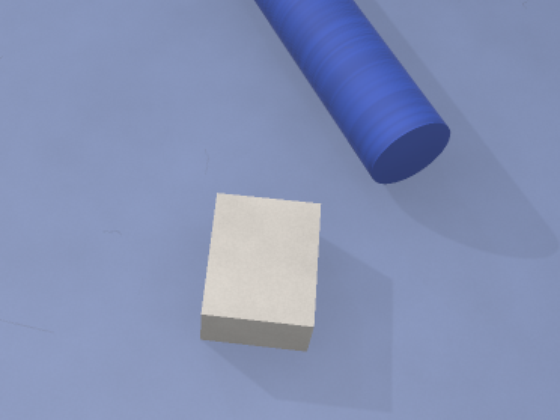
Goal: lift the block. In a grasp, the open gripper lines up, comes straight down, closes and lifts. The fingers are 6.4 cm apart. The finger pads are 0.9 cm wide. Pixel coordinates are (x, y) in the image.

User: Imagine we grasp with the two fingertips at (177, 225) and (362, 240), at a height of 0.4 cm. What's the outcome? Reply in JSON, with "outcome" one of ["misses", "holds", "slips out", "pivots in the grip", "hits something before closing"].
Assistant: {"outcome": "holds"}
